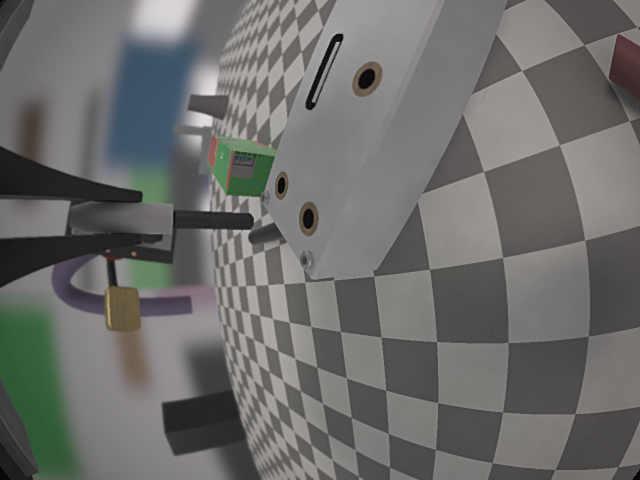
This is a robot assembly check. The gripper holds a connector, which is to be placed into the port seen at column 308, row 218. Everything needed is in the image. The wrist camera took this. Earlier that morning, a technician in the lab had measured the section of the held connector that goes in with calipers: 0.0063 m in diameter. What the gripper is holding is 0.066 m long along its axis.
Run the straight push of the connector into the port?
Not yet. Shift the connector 0.0014 m toward the top of the picture and 0.0220 m nearer to the camera. Then slide it straight in.

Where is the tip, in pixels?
(251, 221)

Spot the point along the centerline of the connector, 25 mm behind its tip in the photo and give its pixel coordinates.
(186, 219)

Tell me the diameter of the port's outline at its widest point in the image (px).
21

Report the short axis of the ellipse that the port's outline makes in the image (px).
12

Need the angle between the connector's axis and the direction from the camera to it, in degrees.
67.4

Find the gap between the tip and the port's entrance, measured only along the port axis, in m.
0.0108

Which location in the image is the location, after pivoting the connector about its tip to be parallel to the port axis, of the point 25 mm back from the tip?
(185, 221)

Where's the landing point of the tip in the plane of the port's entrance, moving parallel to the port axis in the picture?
(277, 222)
